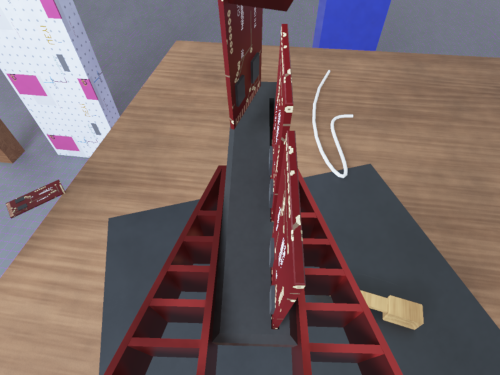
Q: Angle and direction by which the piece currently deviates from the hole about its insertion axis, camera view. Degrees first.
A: 22° clockwise
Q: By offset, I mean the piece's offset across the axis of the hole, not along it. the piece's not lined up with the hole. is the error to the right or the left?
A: to the left
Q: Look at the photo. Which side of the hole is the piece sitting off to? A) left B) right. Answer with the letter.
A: A
